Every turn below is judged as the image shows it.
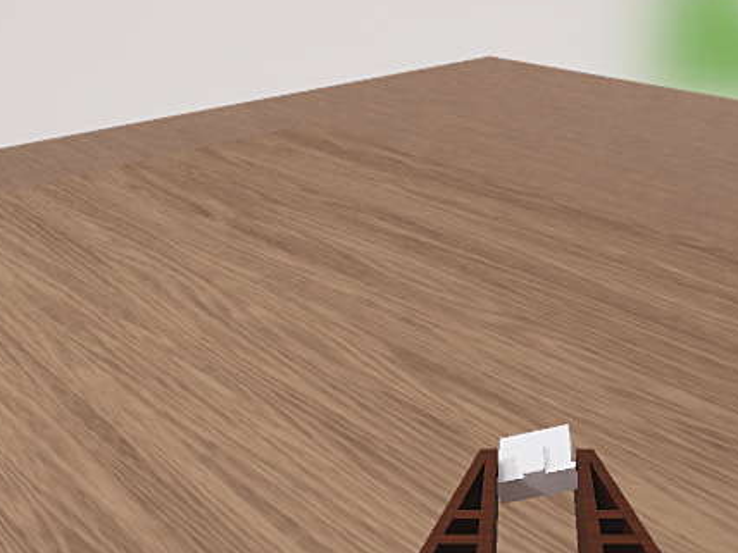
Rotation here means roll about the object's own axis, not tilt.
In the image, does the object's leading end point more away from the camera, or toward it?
away
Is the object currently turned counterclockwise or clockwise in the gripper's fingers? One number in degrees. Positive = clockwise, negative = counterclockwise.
-14
